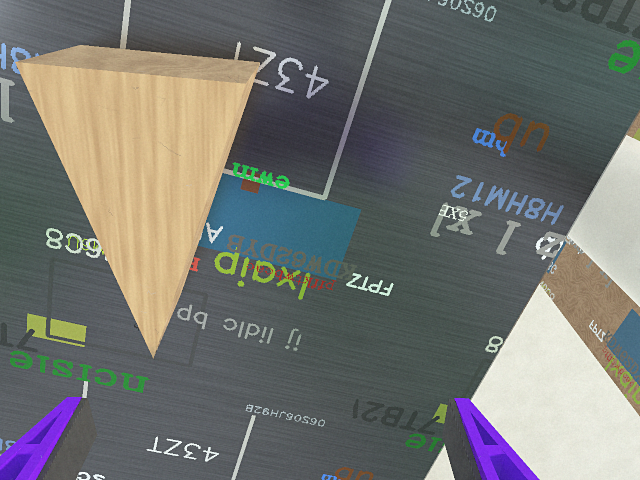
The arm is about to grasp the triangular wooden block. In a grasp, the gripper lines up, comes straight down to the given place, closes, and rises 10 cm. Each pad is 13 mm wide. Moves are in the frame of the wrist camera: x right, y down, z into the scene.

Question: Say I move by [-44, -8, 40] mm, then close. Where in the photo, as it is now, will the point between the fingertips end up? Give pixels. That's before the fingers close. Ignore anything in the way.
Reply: [150, 350]

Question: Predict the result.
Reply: The fingers miss it, and close on air.
